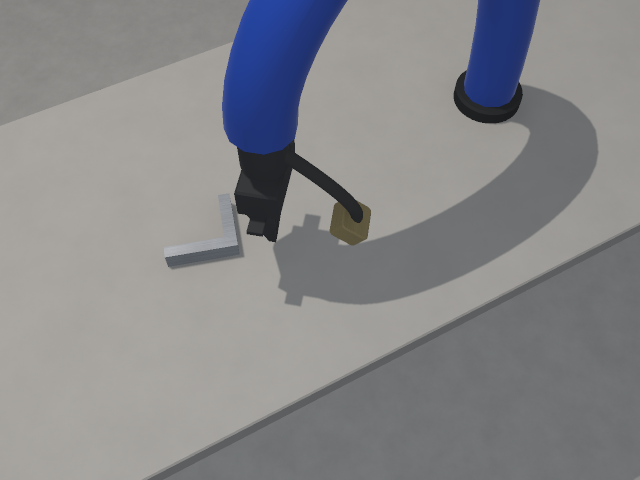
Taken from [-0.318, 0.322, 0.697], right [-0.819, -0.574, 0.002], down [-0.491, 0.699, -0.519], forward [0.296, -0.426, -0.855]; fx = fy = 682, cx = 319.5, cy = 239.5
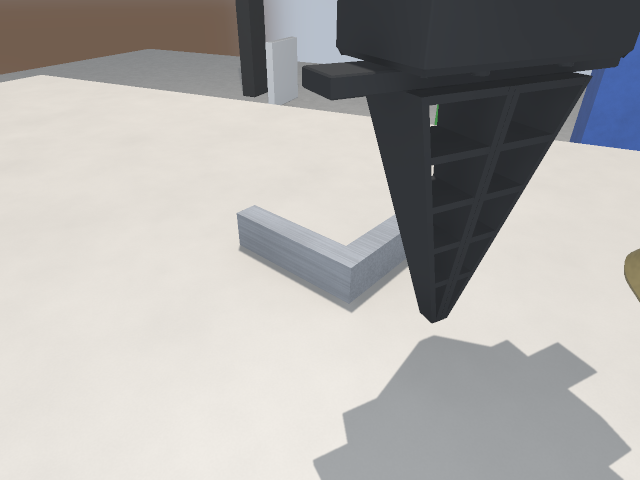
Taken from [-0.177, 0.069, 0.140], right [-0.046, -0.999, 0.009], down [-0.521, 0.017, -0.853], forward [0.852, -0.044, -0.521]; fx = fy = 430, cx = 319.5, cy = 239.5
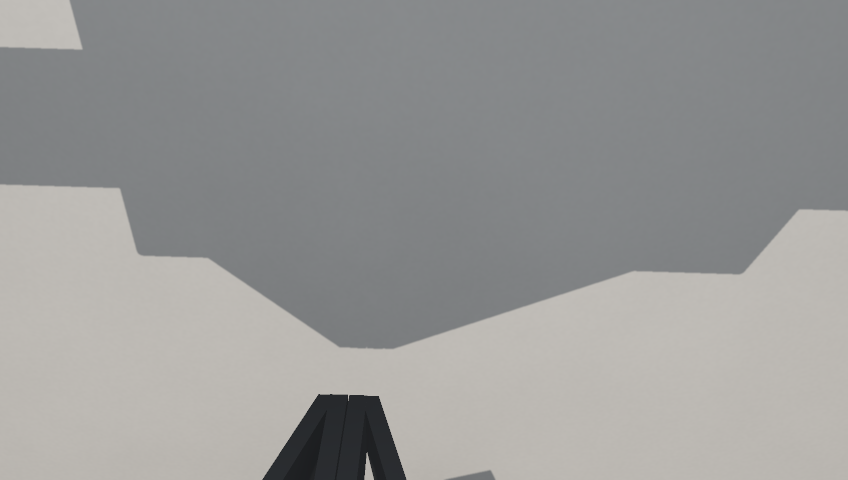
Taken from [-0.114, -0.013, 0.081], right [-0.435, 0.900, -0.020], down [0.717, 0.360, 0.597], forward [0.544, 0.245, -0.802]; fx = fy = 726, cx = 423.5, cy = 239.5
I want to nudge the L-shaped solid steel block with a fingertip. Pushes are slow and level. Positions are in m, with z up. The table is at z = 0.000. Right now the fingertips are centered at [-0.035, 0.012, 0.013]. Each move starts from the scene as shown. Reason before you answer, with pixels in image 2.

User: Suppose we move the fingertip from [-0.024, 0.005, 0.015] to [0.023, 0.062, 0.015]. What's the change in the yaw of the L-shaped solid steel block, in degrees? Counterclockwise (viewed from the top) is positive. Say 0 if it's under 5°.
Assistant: Center of mass: [335, 247]
Path: [441, 295] to [314, 244]
Looking along the push, its line passes 0.009 m left of the center of mass.
Pushing on the left turns it clockwise.
Answer: -28

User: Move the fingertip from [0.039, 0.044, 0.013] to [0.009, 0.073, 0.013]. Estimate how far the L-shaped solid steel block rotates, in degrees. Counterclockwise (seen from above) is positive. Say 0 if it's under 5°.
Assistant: Center of mass: [335, 247]
Path: [343, 232] to [294, 262]
Looking along the push, its line passes 0.006 m right of the center of mass.
Pushing on the right turns it counterclockwise.
Answer: 7

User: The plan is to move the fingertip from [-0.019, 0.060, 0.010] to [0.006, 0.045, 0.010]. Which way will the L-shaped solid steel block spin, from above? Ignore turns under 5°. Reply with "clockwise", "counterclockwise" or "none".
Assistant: Center of mass: [335, 247]
Path: [320, 299] to [348, 268]
Looking along the push, its line passes 0.014 m right of the center of mass.
Pushing on the right turns it counterclockwise.
Answer: counterclockwise

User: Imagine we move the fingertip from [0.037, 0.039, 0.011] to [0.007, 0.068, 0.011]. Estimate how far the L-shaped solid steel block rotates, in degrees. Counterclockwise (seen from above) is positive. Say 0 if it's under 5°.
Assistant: Center of mass: [335, 247]
Path: [352, 235] to [303, 266]
Looking along the push, its line passes 0.001 m right of the center of mass.
That leaves almost no lever to turn it.
Answer: 0

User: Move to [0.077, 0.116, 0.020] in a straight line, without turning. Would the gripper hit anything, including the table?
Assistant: Path of the gripper's tip: [433, 315] to [228, 194]
Height above the table: 0.013 m to 0.020 m
After 0.036 m, a finger hits the L-shaped solid steel block at [355, 264].
Answer: Yes.

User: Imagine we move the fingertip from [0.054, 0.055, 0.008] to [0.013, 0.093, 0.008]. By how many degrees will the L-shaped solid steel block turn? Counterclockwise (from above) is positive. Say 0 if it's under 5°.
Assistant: Center of mass: [335, 247]
Path: [324, 226] to [256, 265]
Looking along the push, its line passes 0.023 m right of the center of mass.
Pushing on the right turns it counterclockwise.
Answer: 37

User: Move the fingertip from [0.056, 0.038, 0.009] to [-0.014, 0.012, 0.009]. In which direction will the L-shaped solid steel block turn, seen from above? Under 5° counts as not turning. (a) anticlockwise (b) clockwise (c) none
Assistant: Center of mass: [335, 247]
Path: [351, 222] to [419, 292]
Looking along the push, its line passes 0.022 m left of the center of mass.
Pushing on the left turns it clockwise.
Answer: b

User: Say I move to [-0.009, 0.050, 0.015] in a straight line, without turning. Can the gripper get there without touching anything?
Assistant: Path of the gripper's tip: [433, 315] to [341, 278]
Height above the table: 0.013 m to 0.015 m
After 0.039 m, a finger hits the L-shaped solid steel block at [350, 267].
Answer: No.
